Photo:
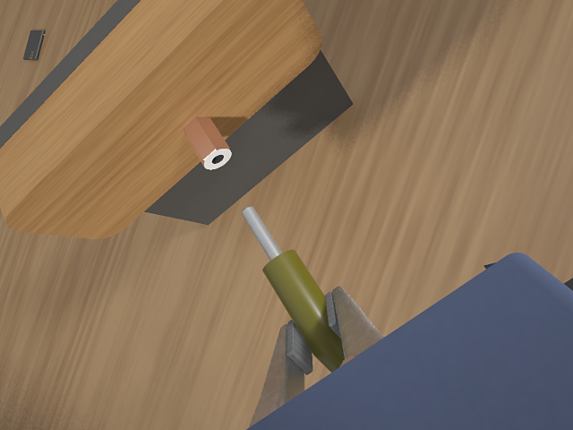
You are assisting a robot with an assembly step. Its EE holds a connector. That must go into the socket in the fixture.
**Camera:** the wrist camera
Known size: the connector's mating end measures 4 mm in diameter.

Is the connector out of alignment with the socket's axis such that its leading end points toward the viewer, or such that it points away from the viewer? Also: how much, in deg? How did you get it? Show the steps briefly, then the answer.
If it were straight, the connector would be seen about 67° from end-on
It's seen about 67° from end-on
Its rear end leans 67 - 67 = 0°
=> 0°
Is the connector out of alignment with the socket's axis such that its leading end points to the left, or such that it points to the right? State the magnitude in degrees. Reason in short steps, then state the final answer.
Leading end at (246, 209)
30 mm back along its center line: (302, 298)
If it were straight, that would be at (302, 298)
The difference has a component of 0.0 px to the left
At about 3.83 px/mm, that's 0.0 / 3.83 = 0.0 mm
Its rear end leans asin(0.0 / 30) = 0° that way
=> 0°
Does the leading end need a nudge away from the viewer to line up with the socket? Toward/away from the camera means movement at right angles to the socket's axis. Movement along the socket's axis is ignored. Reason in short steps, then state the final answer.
Leading end at (246, 209), socket at (217, 159)
Gap along the axis ≈ 20.3 mm
Pushed straight in, it lands at (213, 157)
Its miss has a component of 4.1 px toward the viewer
Scale that way ≈ 1.73 px/mm
Offset = 4.1 / 1.73 = 2.4 mm
=> Yes
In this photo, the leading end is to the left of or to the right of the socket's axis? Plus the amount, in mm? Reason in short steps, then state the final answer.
Leading end at (246, 209), socket at (217, 159)
Gap along the axis ≈ 20.3 mm
Pushed straight in, it lands at (213, 157)
Its miss has a component of 2.4 px to the left
Scale that way ≈ 3.29 px/mm
Offset = 2.4 / 3.29 = 0.7 mm
=> 0.7 mm left
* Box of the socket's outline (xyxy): [211, 154, 223, 163]
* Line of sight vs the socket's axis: 59°
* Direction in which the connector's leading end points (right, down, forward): [-0.52, -0.78, 0.34]
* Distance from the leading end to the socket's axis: 2.5 mm
